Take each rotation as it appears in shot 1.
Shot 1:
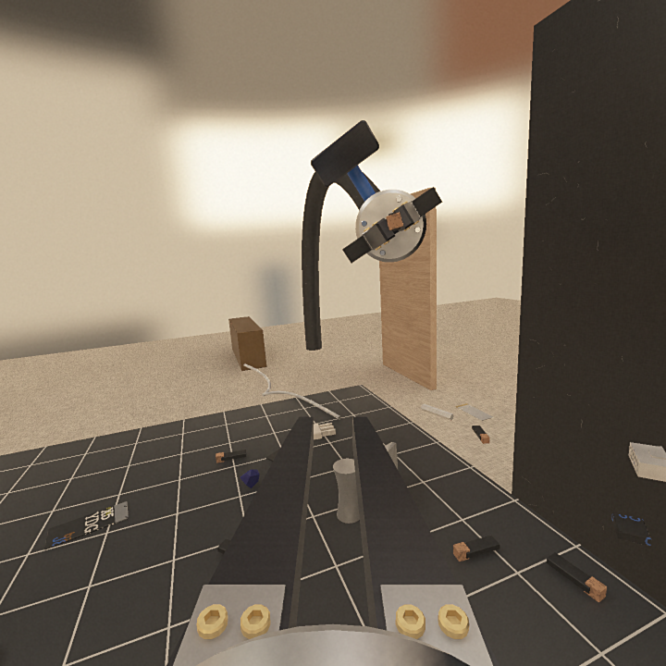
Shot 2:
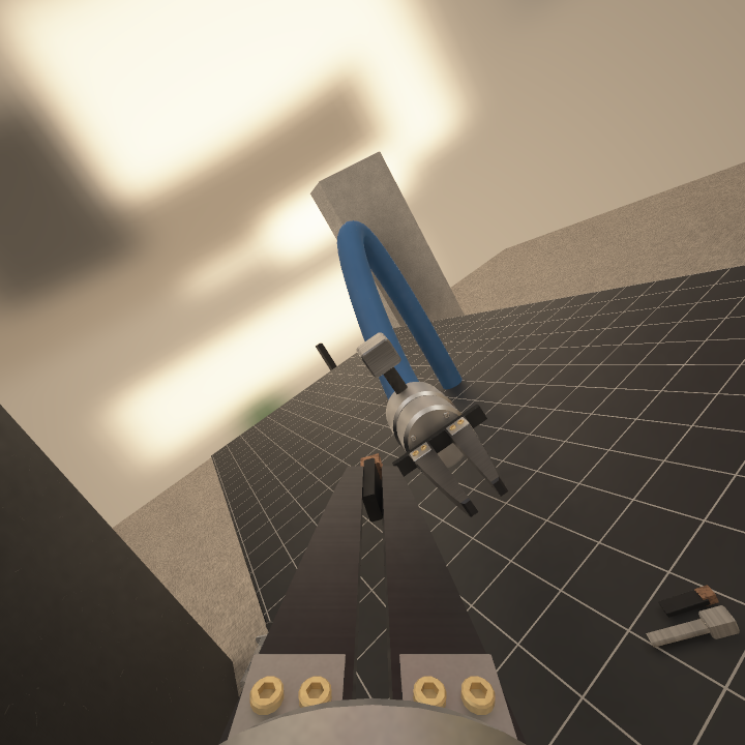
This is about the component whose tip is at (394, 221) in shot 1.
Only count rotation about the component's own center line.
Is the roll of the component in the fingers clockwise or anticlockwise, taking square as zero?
Clockwise
